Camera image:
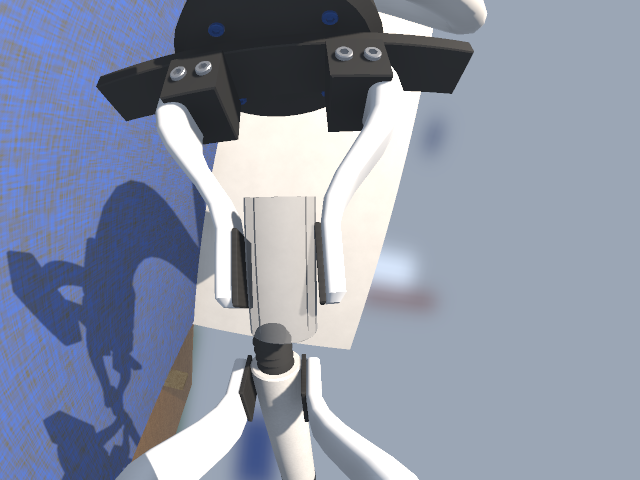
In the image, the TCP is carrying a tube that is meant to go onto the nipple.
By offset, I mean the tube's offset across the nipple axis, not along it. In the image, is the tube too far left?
No
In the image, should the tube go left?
Yes
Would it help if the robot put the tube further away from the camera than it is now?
Yes
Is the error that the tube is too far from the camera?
No
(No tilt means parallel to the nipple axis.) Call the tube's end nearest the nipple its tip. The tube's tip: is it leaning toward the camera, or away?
toward
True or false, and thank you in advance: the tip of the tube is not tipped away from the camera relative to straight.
True
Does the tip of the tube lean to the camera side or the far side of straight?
It leans to the camera side, by 11°.
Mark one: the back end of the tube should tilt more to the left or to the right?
left
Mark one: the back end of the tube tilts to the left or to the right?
right
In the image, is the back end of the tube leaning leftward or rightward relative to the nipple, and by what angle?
Rightward, 4°
